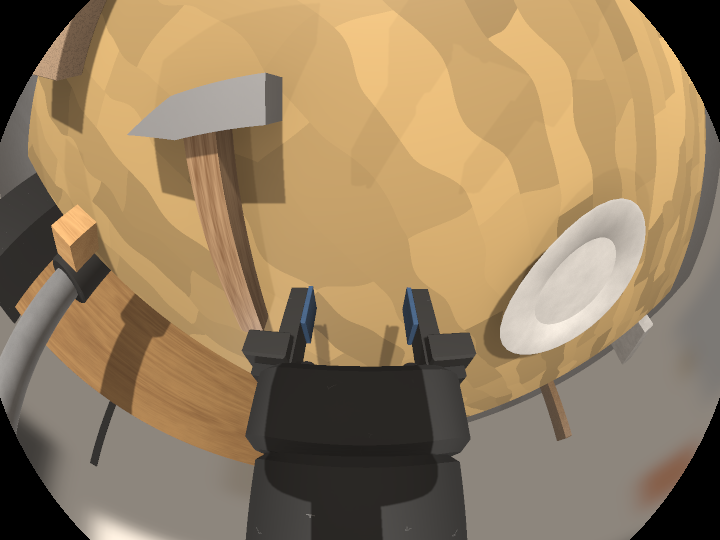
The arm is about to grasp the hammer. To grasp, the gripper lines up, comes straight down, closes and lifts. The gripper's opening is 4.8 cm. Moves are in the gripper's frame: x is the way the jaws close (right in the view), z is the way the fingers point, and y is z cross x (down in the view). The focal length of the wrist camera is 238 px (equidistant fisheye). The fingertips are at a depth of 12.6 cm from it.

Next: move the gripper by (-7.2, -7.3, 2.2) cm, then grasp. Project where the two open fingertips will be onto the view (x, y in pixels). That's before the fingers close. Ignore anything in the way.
(186, 165) and (261, 151)

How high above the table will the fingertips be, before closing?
1.3 cm

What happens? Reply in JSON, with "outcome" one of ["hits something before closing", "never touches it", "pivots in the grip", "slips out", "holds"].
{"outcome": "holds"}
